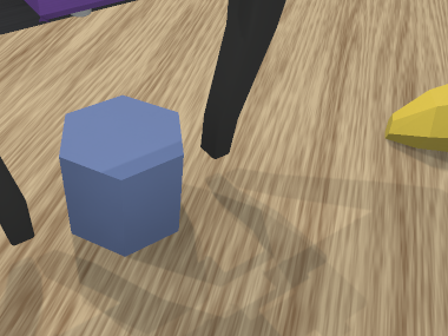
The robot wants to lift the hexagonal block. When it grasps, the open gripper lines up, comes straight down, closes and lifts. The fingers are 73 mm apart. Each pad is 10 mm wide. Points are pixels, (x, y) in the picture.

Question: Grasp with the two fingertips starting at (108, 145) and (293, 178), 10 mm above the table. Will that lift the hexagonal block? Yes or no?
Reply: No
